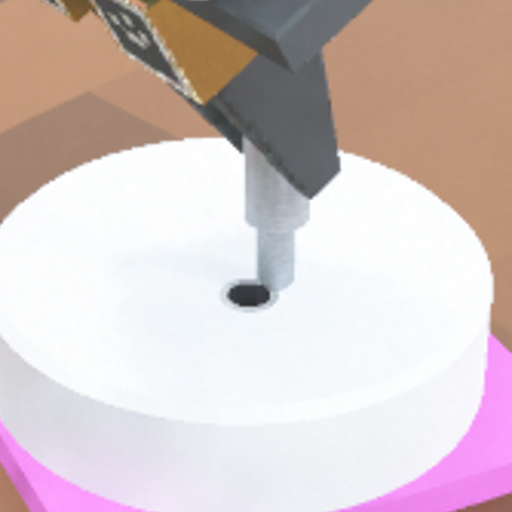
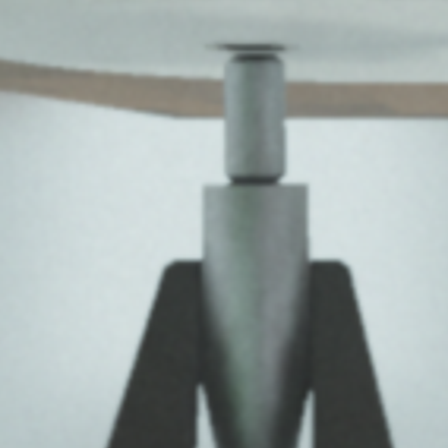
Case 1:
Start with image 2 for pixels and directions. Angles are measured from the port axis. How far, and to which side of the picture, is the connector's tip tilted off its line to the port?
2° to the left
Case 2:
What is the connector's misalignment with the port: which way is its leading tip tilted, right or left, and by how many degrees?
Left, 2 degrees
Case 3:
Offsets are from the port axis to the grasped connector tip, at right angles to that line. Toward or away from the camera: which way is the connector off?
Away from the camera
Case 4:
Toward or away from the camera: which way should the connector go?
Toward the camera
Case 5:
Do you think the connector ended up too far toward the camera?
No
